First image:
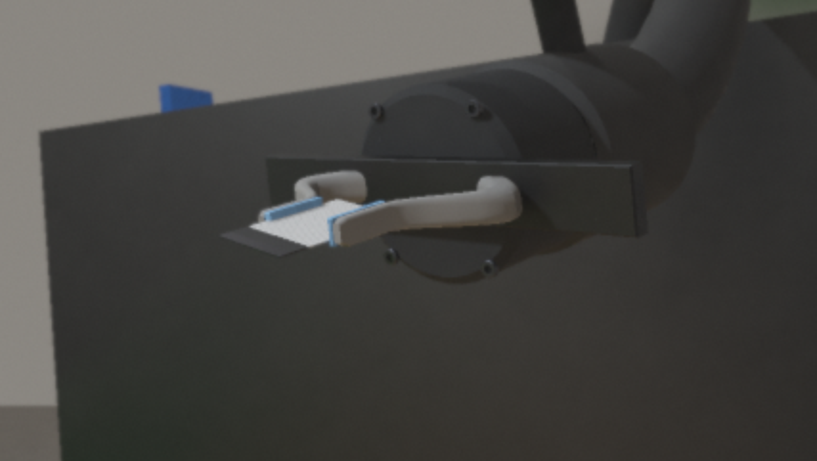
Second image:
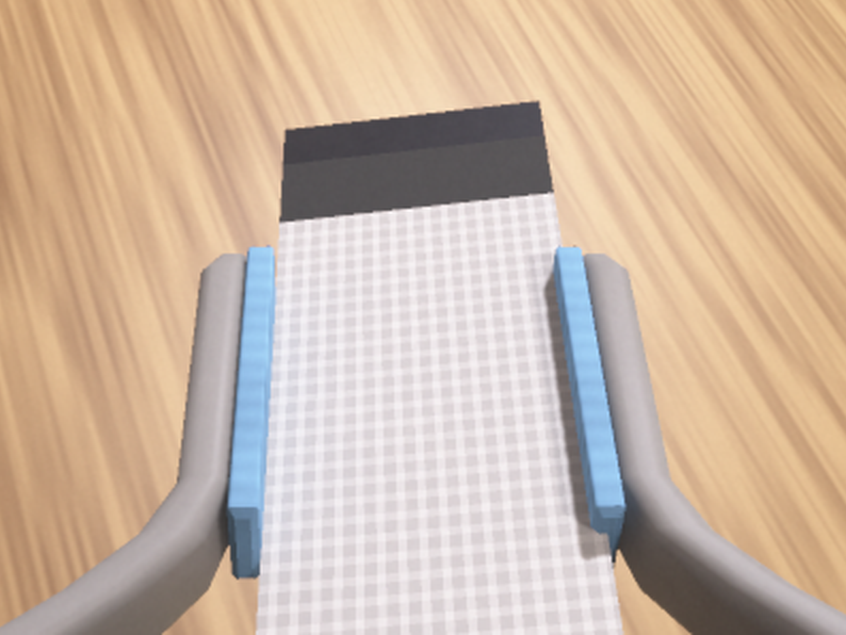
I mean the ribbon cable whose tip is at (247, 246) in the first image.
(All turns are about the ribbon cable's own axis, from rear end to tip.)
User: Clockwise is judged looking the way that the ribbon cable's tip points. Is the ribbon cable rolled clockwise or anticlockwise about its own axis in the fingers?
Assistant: anticlockwise
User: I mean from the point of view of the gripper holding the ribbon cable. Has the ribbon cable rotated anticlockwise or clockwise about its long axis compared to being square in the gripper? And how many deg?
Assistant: 9° anticlockwise
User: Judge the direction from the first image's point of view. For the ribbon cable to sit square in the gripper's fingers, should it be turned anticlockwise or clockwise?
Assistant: anticlockwise
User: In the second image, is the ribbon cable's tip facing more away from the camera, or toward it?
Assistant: away
